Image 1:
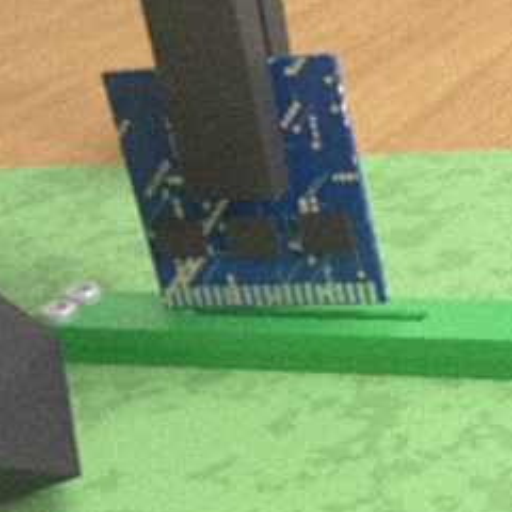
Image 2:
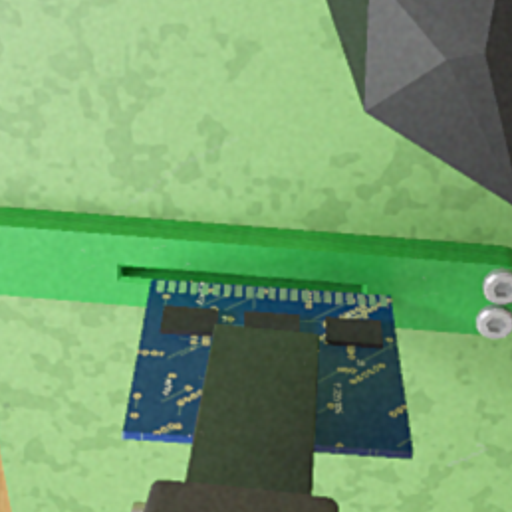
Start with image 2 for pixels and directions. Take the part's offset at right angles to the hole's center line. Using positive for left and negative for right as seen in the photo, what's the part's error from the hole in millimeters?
-5.5 mm

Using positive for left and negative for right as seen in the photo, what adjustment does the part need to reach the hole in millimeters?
+5.5 mm

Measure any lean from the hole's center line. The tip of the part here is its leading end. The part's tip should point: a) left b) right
b
